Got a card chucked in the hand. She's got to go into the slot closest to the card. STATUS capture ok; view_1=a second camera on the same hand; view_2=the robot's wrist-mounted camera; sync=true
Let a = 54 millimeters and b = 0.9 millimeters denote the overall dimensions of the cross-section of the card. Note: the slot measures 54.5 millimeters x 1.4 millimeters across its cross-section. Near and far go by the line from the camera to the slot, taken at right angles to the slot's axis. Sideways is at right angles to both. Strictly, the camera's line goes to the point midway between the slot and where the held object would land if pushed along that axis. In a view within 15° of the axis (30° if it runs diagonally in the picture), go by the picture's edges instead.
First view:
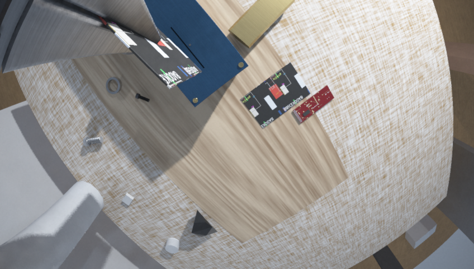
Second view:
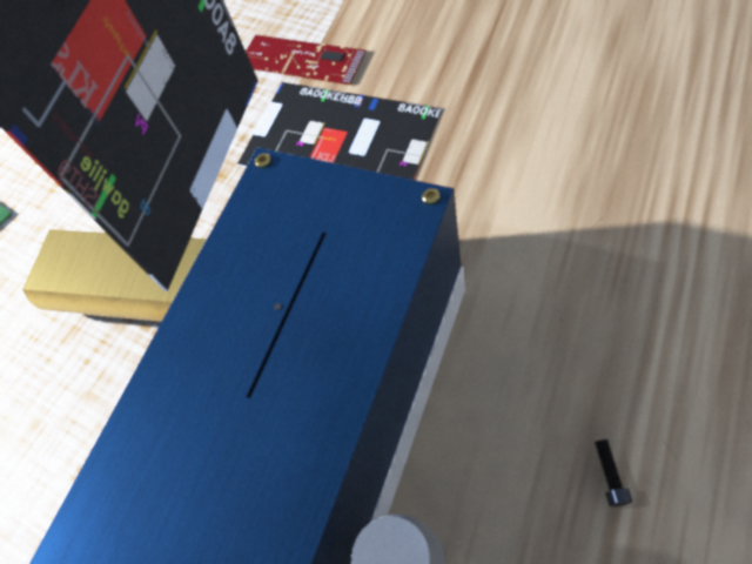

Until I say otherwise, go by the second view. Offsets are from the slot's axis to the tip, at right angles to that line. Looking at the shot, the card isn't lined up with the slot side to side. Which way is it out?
Right

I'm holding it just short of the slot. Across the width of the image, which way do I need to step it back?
To the left.

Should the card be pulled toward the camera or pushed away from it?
pulled

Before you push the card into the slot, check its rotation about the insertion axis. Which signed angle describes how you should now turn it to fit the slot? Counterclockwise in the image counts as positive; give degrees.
-6.3°

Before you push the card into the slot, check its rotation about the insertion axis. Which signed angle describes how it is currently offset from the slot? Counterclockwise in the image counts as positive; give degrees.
+6.3°

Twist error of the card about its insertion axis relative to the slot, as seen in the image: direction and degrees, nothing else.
counterclockwise 6.3°
